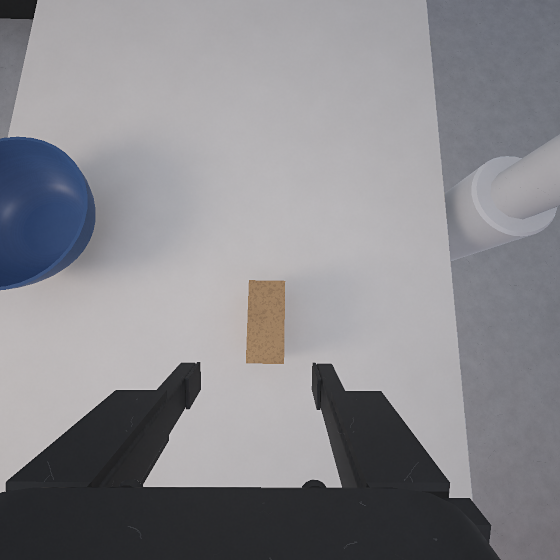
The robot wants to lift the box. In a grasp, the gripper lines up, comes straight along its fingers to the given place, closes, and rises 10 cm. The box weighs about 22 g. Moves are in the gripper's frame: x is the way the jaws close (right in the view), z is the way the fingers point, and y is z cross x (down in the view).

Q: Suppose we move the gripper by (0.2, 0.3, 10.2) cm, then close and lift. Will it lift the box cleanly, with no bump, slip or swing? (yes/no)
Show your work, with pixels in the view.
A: Open fingertips: (239, 322) and (298, 322)
Their height above the table: 2.9 cm
Way in: clear.
The fingers overlap it by 1.1 cm from their tips.
Width at the pads: 3.1 cm
Once gripped, the pads press on it head-on.
Weight: about 22 g
Center of mass: (267, 320)
The pads can hold that.
Answer: yes

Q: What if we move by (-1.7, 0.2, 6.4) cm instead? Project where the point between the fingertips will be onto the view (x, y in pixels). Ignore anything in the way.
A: (241, 334)

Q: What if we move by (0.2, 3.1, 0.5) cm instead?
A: (262, 427)
